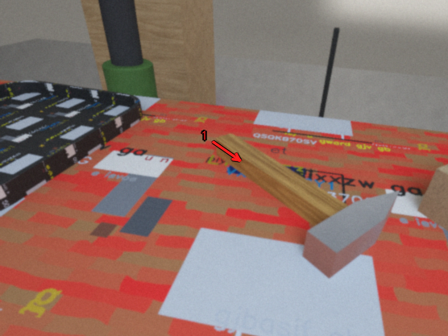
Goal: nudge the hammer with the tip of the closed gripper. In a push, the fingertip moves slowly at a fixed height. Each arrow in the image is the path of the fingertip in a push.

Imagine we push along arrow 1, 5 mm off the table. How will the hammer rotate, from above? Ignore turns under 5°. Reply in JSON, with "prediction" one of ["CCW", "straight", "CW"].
{"prediction": "straight"}
